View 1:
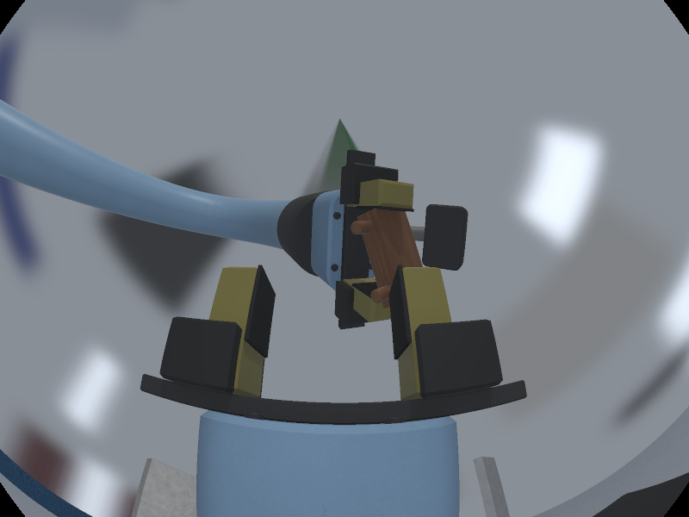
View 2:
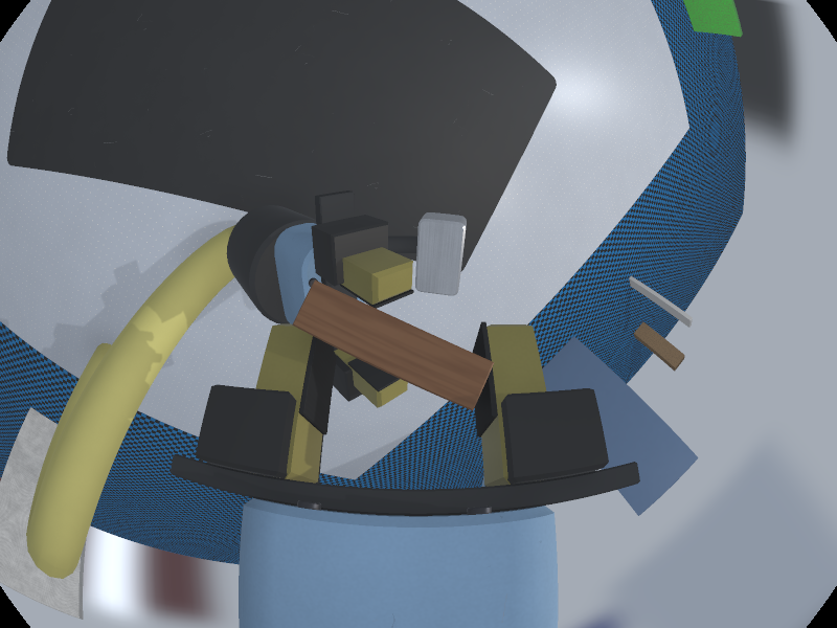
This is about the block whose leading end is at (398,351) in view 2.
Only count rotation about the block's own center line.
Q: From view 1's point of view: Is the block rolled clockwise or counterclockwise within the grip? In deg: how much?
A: Counterclockwise, 25 deg
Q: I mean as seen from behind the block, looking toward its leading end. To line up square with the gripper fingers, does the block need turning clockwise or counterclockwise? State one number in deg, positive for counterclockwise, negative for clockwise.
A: 25
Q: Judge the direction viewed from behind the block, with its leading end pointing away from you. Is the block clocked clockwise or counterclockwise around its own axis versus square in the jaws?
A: Clockwise
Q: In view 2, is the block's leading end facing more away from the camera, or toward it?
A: Away
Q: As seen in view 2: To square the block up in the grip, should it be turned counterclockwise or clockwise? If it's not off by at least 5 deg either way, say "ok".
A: Counterclockwise
